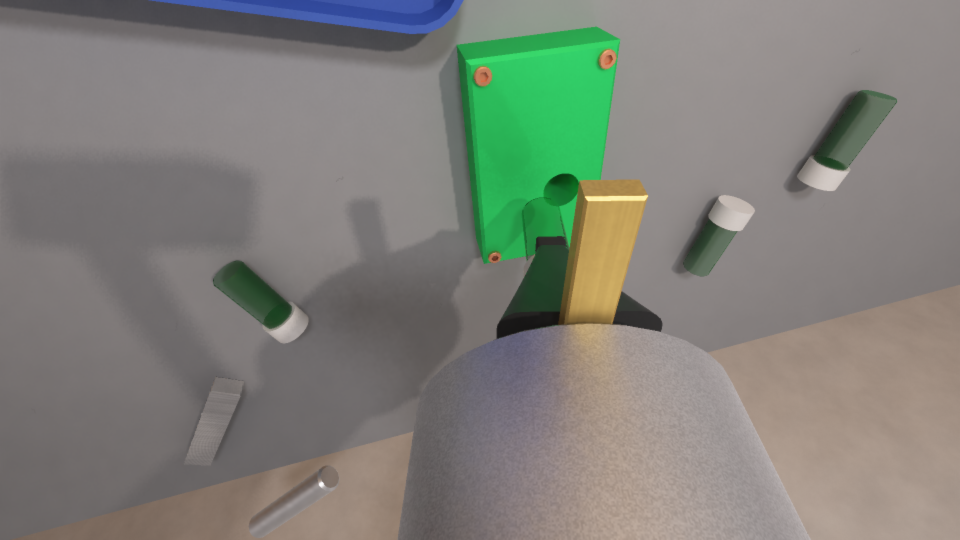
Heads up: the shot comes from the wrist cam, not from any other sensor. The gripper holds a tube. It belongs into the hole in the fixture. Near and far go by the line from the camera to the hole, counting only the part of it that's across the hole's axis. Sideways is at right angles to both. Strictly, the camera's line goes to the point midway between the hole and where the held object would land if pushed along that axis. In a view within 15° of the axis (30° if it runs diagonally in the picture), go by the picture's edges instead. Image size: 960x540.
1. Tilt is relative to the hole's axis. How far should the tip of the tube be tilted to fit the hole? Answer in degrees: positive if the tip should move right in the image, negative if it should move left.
-10.2°

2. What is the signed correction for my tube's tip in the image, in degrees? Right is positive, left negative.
-10.2°

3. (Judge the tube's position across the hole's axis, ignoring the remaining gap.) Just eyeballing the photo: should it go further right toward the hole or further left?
It should go further right.

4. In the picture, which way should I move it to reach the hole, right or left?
right
